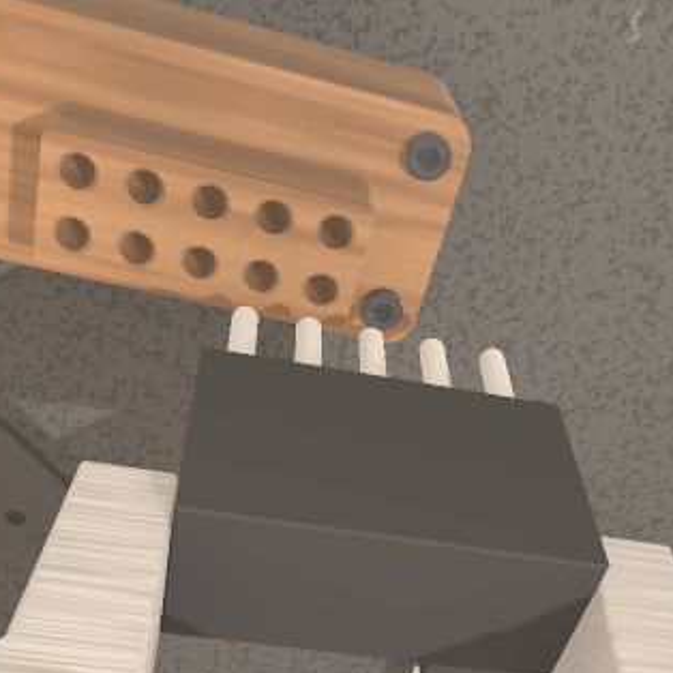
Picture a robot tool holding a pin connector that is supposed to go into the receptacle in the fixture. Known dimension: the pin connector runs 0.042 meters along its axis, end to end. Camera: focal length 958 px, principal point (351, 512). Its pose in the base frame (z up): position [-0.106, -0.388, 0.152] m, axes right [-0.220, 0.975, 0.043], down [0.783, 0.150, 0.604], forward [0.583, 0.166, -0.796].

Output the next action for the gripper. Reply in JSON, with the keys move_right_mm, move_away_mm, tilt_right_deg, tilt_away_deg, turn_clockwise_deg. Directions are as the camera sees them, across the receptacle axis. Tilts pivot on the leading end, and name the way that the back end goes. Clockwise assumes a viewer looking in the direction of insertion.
{"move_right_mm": -20.8, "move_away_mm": -13.6, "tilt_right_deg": 1, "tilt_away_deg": -4, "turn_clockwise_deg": 3}
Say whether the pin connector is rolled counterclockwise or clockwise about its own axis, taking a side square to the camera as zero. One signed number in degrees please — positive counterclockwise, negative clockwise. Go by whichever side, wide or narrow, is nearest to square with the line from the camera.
-15
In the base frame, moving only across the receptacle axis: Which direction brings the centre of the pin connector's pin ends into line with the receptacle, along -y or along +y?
-y
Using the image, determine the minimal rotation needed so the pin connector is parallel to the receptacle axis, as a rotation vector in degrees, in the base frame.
[0, -4, 0]
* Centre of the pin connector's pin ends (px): (364, 364)
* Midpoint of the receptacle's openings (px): (203, 235)
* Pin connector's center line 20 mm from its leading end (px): (370, 460)
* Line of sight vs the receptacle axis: 22°
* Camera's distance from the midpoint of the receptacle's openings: 12.7 cm
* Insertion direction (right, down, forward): [-0.04, -0.60, 0.80]
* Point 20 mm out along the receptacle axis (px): (189, 303)
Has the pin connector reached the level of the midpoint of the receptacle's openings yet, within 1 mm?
No
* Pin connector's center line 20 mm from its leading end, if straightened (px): (373, 450)
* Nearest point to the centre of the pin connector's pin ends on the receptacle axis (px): (199, 257)
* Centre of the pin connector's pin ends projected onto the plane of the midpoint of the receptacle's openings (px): (361, 339)
